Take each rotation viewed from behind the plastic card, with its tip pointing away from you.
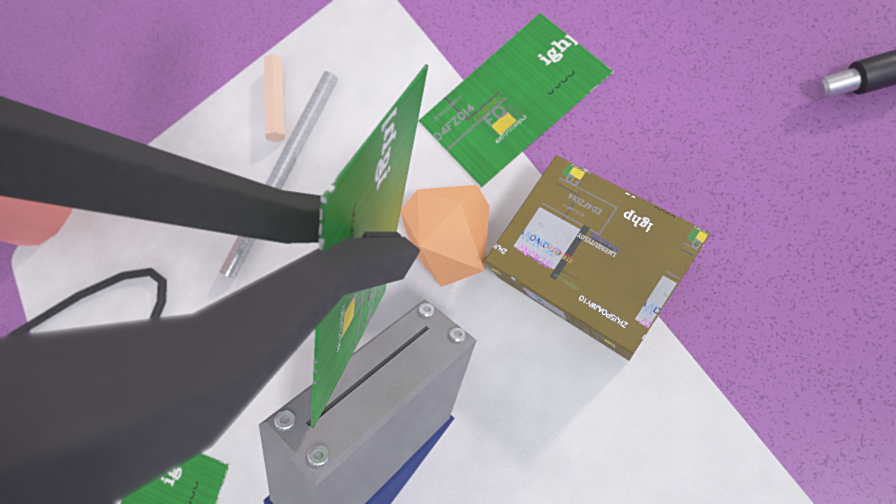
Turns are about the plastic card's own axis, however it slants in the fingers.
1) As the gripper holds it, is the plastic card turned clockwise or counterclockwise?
counterclockwise

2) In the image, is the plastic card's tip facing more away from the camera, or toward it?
away
